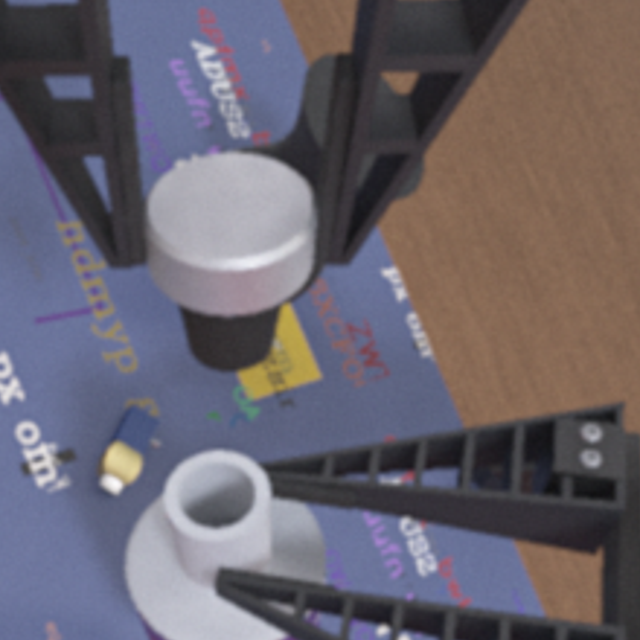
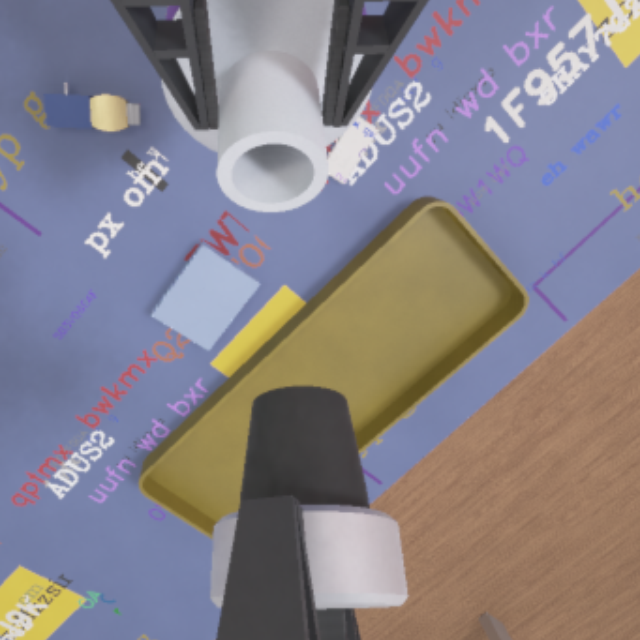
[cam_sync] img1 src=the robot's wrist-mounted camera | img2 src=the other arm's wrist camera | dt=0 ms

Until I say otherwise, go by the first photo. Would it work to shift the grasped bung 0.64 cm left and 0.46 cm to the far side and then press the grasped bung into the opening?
No. Swing the grasped bung's rear end 3° left, pivoting on its tip. Then make that move, and push it straight in.
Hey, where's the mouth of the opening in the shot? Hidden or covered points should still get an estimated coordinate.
(216, 494)
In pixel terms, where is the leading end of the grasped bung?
(230, 339)
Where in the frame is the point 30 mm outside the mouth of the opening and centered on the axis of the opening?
(207, 423)
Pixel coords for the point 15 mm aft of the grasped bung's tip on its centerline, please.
(230, 276)
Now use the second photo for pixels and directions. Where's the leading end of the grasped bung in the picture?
(299, 404)
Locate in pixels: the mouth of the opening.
(272, 175)
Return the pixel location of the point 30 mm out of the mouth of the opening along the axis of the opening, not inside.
(277, 278)
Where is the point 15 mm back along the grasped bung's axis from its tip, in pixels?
(303, 497)
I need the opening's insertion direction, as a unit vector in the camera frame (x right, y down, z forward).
[-0.03, -0.86, 0.51]
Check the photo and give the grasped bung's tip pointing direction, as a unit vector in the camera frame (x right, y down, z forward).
[-0.01, -0.84, 0.55]
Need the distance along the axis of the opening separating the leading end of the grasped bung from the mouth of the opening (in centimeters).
6.05 cm
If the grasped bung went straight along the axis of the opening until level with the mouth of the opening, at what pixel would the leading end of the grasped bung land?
(283, 151)
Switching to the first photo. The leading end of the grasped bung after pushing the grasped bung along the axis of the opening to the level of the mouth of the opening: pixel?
(243, 507)
